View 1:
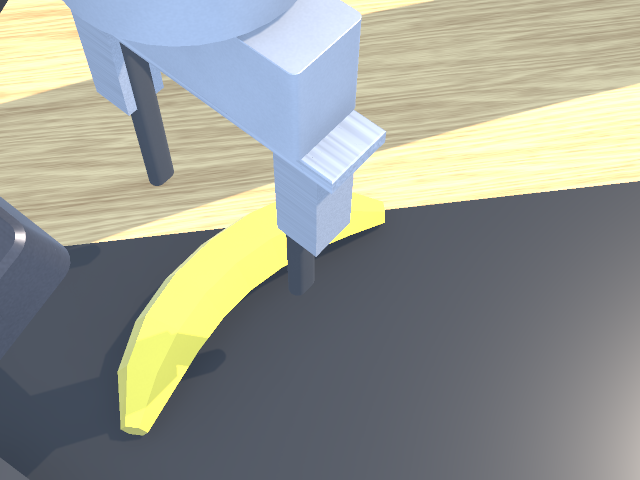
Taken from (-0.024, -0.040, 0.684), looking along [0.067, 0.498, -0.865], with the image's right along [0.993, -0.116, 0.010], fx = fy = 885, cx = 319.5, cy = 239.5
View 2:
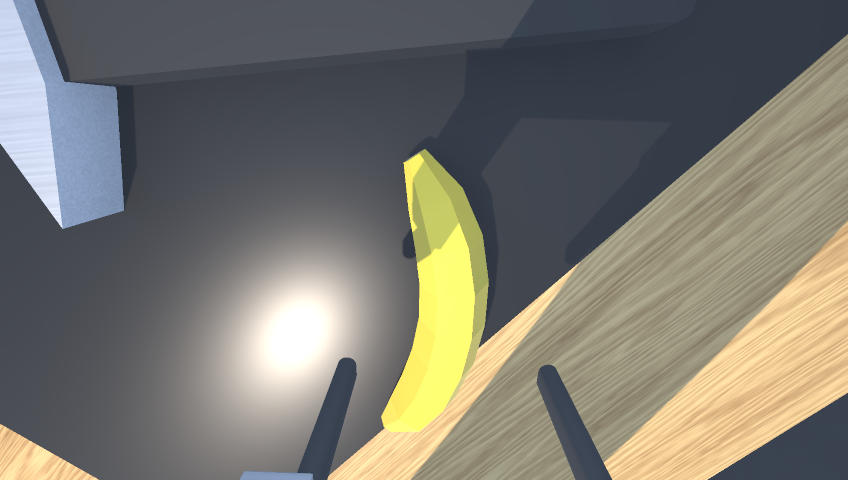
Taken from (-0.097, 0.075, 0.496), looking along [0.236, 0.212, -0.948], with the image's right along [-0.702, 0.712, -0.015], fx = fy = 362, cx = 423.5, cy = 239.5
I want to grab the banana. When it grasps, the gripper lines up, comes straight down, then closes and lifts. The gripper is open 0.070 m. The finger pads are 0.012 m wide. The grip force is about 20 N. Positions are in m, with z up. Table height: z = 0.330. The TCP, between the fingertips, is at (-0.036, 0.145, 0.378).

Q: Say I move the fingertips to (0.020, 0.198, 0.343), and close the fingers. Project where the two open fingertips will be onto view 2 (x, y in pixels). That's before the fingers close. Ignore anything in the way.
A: (374, 444) and (502, 448)

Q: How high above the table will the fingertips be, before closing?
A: 0.013 m

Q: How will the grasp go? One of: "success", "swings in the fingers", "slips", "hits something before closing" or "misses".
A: misses

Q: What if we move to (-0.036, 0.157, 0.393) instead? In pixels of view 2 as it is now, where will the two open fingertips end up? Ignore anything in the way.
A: (374, 413) and (570, 421)

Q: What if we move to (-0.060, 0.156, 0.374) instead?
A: (420, 341) and (599, 347)

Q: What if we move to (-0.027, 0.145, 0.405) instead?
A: (325, 436) and (539, 444)

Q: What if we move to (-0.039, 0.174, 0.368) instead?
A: (416, 389) and (578, 394)

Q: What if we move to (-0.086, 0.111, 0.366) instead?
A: (382, 212) and (573, 218)

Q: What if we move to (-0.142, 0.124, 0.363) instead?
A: (521, 123) and (723, 130)
